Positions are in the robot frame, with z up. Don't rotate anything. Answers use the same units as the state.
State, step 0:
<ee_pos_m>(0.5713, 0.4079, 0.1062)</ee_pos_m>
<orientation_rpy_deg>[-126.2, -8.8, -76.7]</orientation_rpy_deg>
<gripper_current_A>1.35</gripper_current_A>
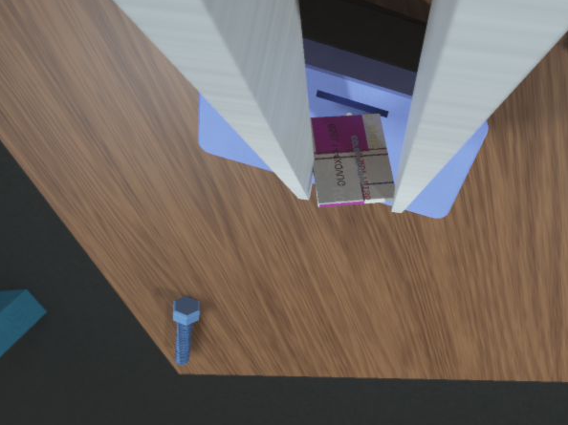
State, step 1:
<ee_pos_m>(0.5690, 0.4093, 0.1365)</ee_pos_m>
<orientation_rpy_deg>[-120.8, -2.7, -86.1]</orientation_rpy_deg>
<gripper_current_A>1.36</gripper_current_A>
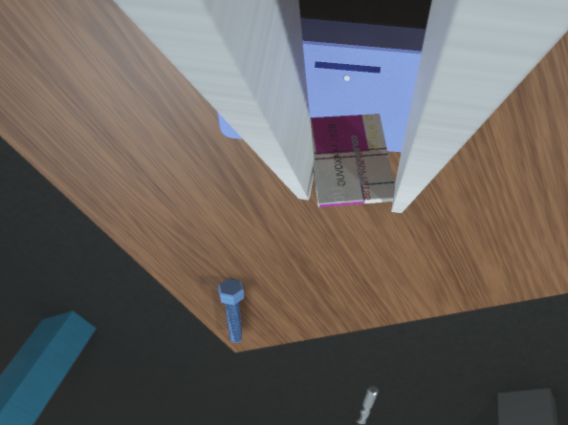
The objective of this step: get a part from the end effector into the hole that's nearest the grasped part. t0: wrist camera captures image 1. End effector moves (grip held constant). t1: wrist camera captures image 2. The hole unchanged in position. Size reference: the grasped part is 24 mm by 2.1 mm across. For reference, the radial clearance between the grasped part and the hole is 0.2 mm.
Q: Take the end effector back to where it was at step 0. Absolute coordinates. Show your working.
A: Now at (0.5690, 0.4093, 0.1365)
Move by (0.0023, -0.0014, -0.0303)
x: 0.5690 + 0.0023 = 0.5713
y: 0.4093 - 0.0014 = 0.4079
z: 0.1365 - 0.0303 = 0.1062
So: (0.5713, 0.4079, 0.1062)
